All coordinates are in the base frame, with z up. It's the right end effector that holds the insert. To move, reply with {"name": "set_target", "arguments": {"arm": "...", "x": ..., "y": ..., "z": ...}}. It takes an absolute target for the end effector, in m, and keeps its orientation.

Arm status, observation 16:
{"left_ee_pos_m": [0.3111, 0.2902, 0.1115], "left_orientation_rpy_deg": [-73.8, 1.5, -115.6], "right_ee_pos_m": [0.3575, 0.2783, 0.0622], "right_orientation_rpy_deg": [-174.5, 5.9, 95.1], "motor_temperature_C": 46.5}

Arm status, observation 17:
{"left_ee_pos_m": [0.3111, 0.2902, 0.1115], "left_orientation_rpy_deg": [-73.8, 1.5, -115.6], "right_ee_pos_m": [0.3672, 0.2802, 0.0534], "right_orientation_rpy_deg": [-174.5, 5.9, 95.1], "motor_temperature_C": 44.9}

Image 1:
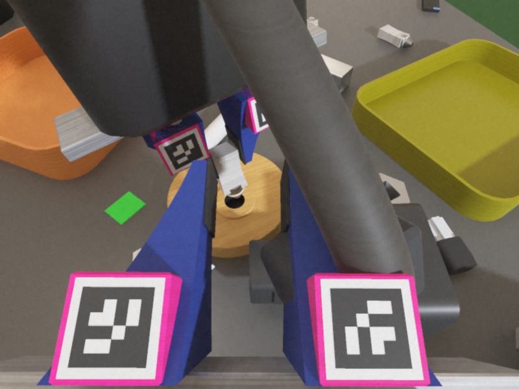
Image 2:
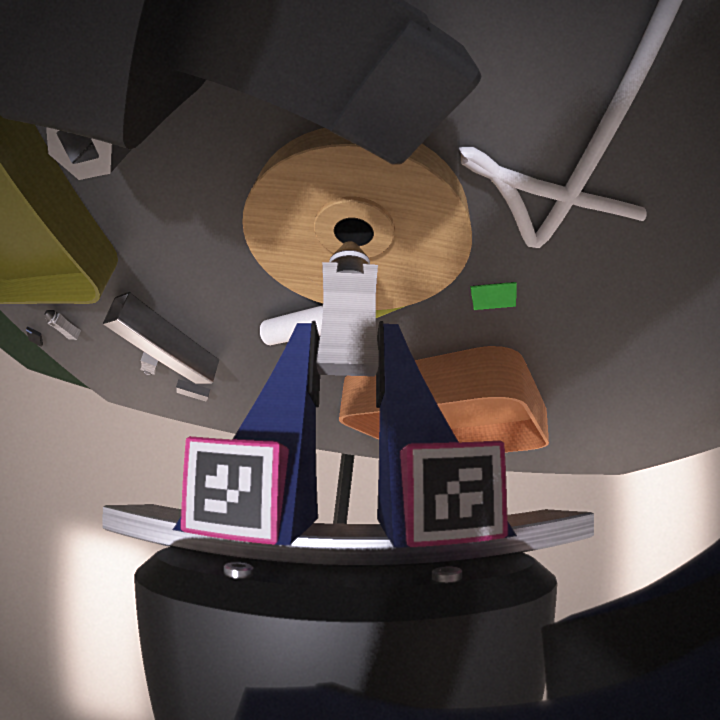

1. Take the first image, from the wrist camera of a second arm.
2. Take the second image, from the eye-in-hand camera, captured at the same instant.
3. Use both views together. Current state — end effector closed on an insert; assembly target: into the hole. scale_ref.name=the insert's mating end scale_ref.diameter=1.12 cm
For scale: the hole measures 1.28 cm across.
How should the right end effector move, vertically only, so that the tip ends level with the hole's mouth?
{"name": "set_target", "arguments": {"arm": "right", "x": 0.3672, "y": 0.2802, "z": 0.0426}}
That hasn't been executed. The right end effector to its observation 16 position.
{"name": "set_target", "arguments": {"arm": "right", "x": 0.3575, "y": 0.2783, "z": 0.0622}}
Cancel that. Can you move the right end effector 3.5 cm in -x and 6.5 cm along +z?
{"name": "set_target", "arguments": {"arm": "right", "x": 0.3322, "y": 0.2802, "z": 0.1184}}
